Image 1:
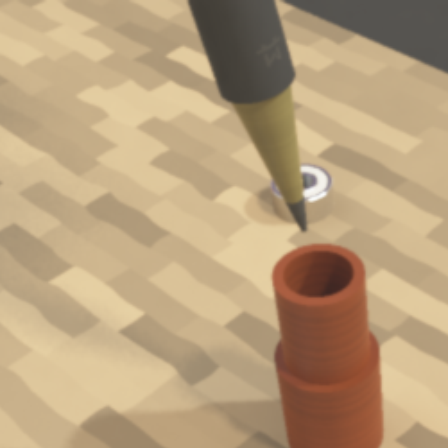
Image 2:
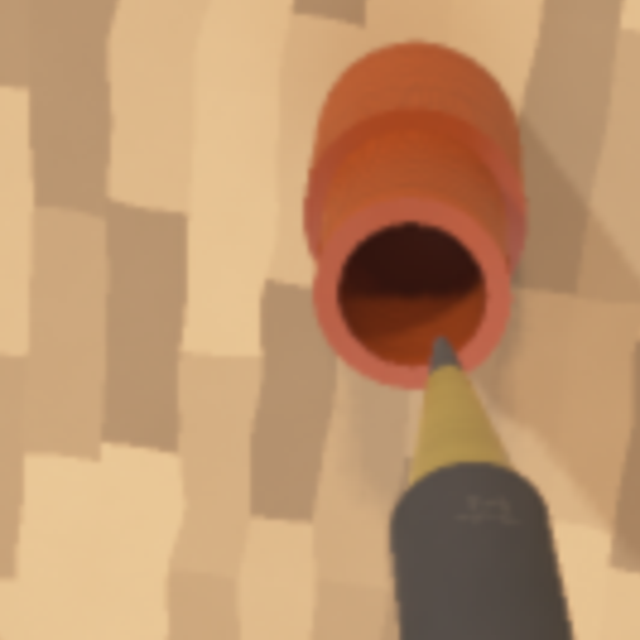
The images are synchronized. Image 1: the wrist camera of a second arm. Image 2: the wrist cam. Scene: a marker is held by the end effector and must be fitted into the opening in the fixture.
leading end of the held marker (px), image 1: (304, 230)
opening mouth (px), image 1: (318, 273)
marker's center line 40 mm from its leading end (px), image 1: (235, 12)
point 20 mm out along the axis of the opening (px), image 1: (308, 184)
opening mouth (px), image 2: (412, 295)
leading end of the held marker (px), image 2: (441, 343)
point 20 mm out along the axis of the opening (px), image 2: (409, 379)
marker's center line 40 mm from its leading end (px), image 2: (483, 617)
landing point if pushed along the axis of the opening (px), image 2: (442, 295)
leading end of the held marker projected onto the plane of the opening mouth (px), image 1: (310, 281)

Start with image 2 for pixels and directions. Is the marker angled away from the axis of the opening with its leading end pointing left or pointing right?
left

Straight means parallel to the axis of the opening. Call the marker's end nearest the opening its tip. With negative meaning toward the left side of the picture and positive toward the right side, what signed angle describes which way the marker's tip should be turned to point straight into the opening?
+5°

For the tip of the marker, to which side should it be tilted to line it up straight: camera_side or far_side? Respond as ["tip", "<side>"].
["tip", "far_side"]

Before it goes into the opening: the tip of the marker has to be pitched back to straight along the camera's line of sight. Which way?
Away from the lens

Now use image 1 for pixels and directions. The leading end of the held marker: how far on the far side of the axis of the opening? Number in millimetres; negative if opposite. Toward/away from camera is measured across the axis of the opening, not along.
-2.0

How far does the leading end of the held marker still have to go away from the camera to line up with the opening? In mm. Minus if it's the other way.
2.0
